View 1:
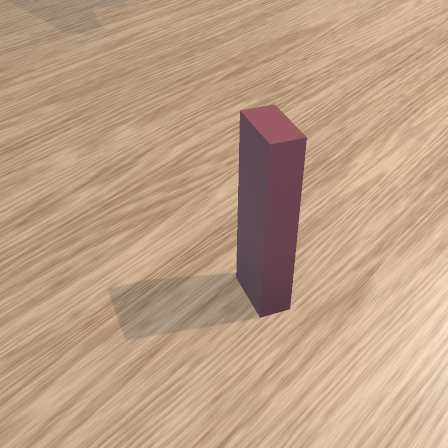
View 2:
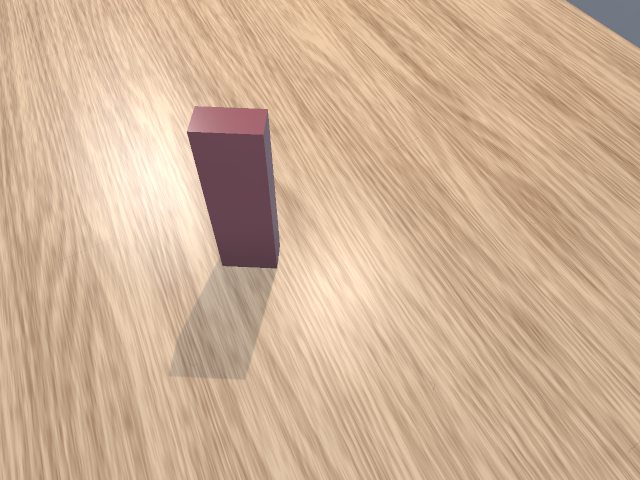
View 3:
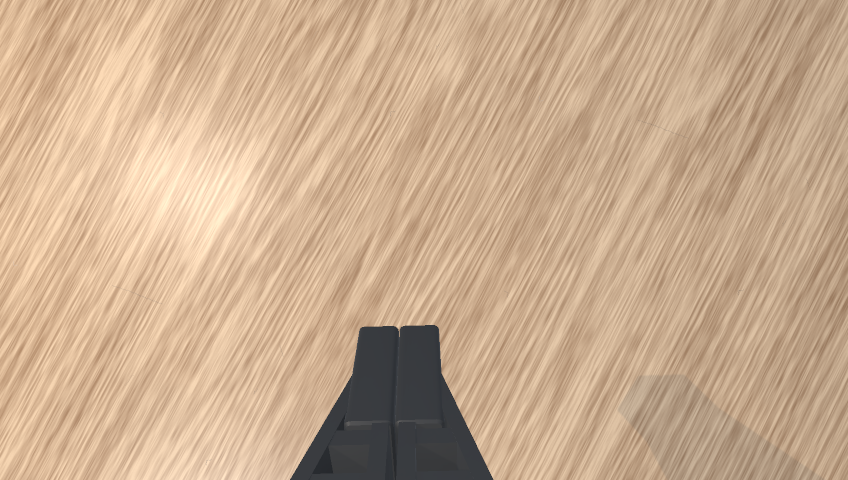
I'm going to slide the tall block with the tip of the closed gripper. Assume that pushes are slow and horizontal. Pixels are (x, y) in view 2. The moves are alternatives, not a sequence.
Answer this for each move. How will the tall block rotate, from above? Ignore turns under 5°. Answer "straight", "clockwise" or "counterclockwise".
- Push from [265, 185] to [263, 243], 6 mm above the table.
clockwise
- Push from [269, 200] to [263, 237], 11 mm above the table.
clockwise
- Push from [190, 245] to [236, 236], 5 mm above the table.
clockwise
